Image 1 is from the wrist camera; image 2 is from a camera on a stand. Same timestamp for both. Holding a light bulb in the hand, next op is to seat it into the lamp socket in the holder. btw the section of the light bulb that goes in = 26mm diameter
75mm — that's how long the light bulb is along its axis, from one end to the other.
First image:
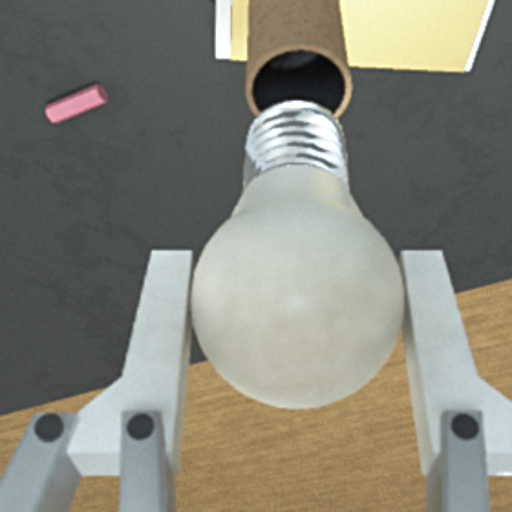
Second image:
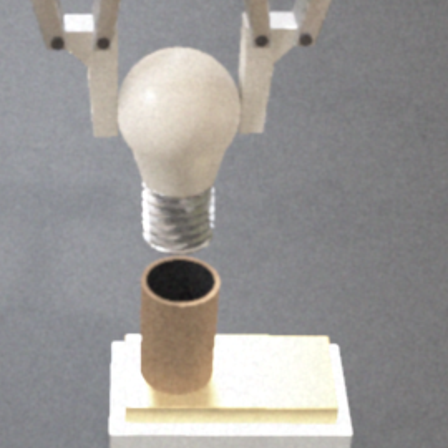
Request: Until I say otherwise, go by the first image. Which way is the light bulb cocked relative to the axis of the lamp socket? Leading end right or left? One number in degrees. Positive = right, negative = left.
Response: +1
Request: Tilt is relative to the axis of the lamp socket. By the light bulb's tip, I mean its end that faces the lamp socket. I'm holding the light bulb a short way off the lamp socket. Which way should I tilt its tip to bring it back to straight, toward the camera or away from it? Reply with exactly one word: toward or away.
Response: toward
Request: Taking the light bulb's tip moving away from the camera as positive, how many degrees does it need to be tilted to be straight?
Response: -4°
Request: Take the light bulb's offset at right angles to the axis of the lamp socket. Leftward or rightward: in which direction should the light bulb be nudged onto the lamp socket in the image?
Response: Rightward
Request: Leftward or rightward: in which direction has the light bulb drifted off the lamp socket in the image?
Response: Leftward
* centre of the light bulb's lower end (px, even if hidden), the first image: (295, 140)
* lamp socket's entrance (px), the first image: (298, 91)
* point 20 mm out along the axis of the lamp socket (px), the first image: (301, 137)
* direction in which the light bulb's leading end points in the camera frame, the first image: [0.02, -0.73, 0.68]
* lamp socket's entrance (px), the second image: (180, 280)
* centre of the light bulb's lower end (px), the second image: (178, 237)
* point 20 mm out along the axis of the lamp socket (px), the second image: (182, 238)
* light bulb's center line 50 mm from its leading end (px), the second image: (178, 118)
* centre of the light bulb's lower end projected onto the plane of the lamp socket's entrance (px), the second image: (176, 280)
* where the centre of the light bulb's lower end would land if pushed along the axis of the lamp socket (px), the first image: (293, 91)
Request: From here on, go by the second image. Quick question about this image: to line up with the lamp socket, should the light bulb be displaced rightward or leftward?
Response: It should be displaced rightward.
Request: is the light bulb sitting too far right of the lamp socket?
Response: no
